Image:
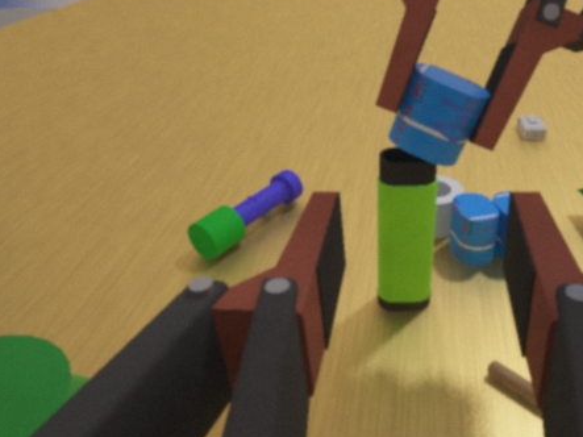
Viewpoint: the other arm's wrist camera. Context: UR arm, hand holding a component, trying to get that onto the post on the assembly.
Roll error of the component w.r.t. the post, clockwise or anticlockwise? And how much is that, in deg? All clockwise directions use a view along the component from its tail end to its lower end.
19 degrees clockwise
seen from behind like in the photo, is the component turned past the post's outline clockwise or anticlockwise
clockwise
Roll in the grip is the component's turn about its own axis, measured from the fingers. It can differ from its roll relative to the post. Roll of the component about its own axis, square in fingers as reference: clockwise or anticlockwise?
Clockwise
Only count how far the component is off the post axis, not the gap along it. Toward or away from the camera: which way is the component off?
Toward the camera
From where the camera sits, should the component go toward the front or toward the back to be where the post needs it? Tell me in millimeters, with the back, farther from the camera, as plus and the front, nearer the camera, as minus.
+9 mm
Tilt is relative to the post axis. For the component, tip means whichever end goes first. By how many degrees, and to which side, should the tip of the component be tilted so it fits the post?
20° to the right
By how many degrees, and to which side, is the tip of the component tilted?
20° to the left
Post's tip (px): [408, 154]
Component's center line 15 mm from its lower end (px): [439, 108]
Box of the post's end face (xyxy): [378, 146, 437, 163]
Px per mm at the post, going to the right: 2.7
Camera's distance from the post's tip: 19.6 cm
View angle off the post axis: 64 degrees
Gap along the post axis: 7 mm
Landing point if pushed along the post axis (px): [421, 165]
